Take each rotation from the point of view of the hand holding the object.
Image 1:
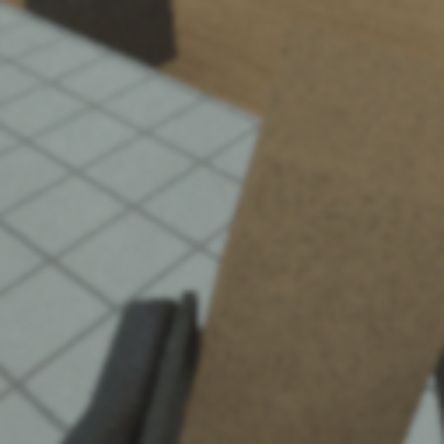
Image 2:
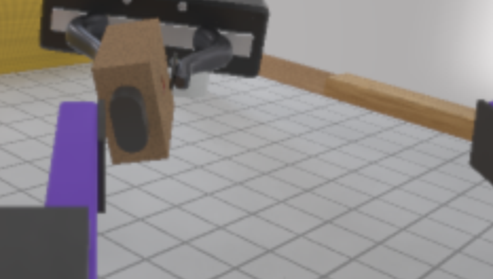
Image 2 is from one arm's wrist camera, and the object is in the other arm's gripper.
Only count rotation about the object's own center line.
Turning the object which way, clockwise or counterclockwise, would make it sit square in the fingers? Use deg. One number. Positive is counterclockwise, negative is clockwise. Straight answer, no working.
17
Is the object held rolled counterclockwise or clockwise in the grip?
clockwise
